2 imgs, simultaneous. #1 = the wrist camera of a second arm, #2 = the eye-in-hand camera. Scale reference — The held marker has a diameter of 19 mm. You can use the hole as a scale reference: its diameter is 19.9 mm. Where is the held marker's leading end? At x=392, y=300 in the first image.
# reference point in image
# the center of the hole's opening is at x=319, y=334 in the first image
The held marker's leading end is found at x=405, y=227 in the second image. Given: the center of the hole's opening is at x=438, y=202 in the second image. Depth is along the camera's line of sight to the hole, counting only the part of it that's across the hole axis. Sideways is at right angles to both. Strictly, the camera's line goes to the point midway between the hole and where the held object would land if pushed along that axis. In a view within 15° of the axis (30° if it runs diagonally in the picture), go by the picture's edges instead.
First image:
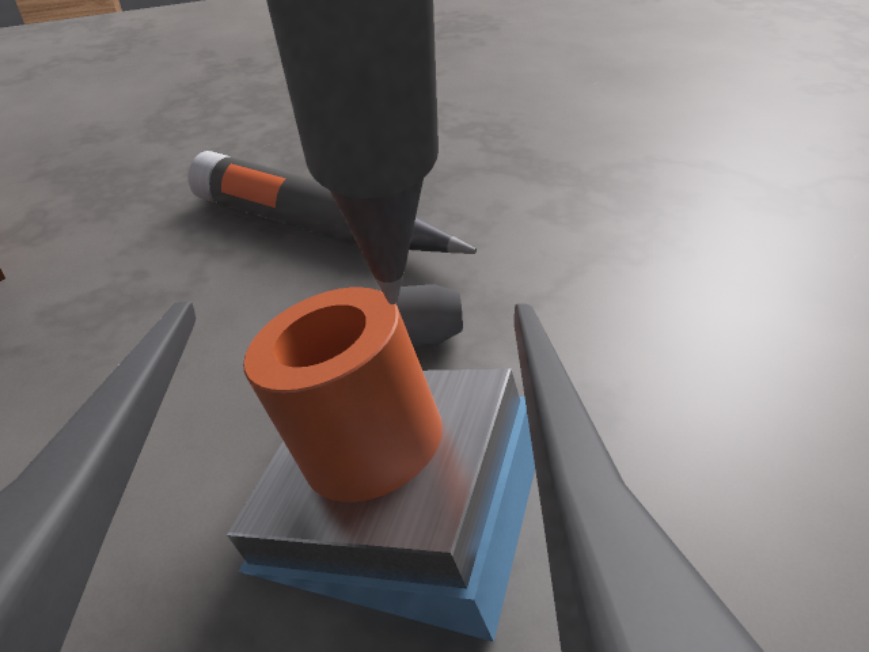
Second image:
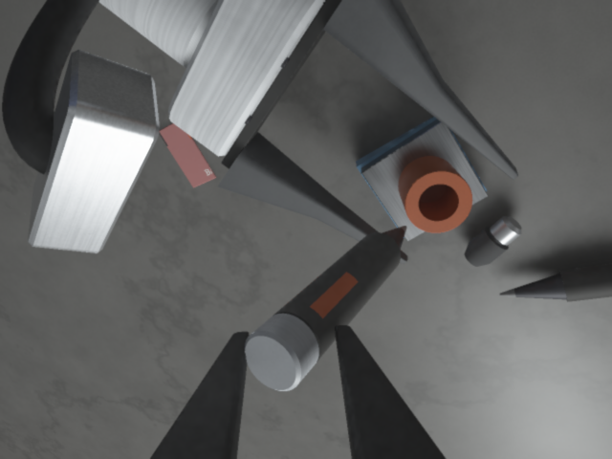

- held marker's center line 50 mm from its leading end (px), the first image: x=360, y=64
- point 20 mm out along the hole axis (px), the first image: x=279, y=251
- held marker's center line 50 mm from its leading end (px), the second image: x=367, y=265
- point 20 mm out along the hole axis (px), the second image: x=446, y=217
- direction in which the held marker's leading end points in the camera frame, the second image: [0.50, -0.31, 0.81]
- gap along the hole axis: 8 mm
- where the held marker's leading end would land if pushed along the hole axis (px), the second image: x=403, y=221
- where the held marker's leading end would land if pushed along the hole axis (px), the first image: x=405, y=333
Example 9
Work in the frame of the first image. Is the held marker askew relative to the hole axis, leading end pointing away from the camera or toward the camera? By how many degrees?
away, 24 deg
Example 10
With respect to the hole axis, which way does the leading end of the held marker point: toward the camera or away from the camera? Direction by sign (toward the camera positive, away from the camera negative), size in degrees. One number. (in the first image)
-24
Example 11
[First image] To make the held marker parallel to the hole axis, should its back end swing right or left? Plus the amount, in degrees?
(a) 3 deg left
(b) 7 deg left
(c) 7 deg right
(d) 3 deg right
b
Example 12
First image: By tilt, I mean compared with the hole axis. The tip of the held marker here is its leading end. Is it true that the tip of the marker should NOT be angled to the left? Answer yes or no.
yes
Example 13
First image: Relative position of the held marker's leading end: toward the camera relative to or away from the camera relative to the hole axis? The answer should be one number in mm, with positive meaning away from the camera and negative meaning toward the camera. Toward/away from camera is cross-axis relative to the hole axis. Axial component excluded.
-12
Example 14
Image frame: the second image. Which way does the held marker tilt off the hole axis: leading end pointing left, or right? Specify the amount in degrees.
right, 21 deg
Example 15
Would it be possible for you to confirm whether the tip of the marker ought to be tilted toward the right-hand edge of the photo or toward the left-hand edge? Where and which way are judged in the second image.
It ought to be tilted toward the left-hand edge.
